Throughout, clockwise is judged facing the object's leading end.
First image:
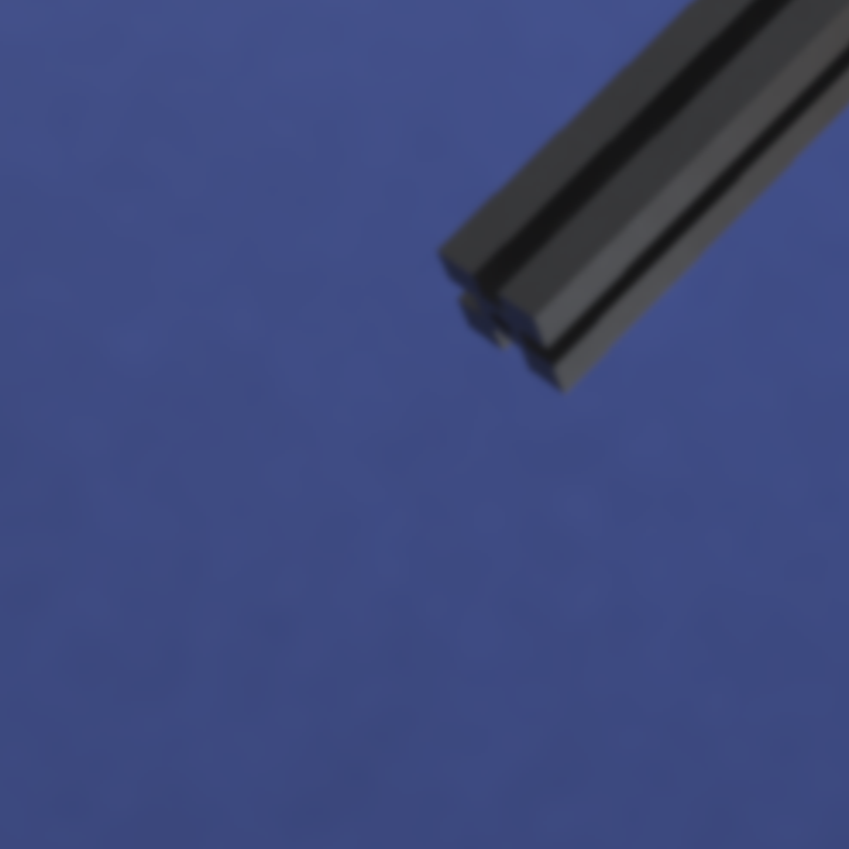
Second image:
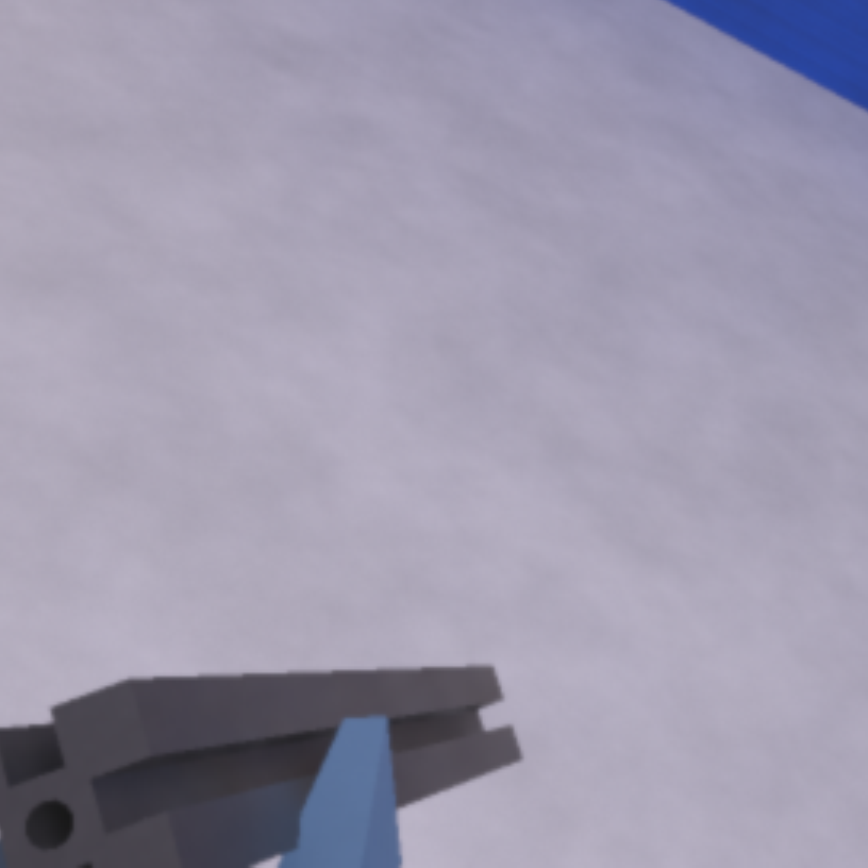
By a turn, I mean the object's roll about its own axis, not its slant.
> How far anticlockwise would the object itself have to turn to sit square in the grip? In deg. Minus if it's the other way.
19.9
